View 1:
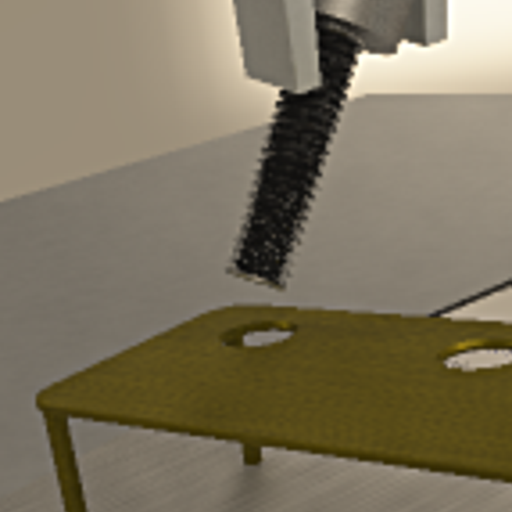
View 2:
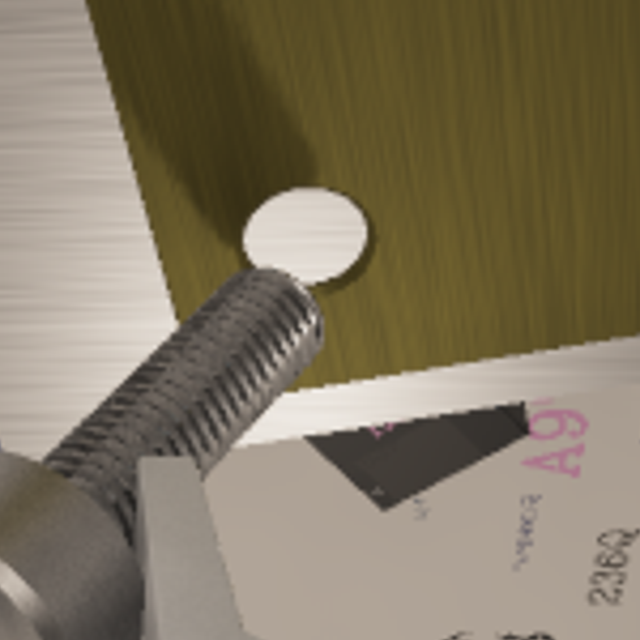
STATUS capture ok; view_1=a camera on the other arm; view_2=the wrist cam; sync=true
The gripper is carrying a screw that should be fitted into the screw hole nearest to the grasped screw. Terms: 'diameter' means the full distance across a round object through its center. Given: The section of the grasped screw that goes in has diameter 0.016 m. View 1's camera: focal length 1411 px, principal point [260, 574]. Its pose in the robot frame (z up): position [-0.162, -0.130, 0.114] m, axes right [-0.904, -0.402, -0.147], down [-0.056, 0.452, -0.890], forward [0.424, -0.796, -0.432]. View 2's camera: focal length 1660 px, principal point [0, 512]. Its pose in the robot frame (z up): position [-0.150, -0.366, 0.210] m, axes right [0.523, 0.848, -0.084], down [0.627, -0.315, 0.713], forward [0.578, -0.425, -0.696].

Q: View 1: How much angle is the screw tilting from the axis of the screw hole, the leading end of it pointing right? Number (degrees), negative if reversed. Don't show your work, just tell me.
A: -27
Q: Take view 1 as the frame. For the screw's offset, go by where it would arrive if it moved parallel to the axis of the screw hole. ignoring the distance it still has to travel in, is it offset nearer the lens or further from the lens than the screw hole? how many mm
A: further from the lens, 5.7 mm
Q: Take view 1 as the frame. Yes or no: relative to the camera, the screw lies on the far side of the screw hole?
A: Yes
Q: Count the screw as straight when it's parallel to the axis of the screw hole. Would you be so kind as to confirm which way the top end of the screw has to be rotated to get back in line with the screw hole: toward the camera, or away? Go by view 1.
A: Toward
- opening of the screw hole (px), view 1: [257, 333]
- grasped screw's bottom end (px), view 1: [254, 282]
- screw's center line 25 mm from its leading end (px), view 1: [288, 175]
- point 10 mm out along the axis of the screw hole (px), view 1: [251, 291]
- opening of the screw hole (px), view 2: [305, 244]
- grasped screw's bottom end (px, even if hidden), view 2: [274, 315]
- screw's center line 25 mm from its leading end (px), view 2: [180, 412]
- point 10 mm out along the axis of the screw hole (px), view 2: [308, 289]
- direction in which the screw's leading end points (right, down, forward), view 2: [0.57, -0.56, 0.61]
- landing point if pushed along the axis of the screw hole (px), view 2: [272, 267]
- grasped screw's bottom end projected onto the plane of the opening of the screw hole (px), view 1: [261, 326]
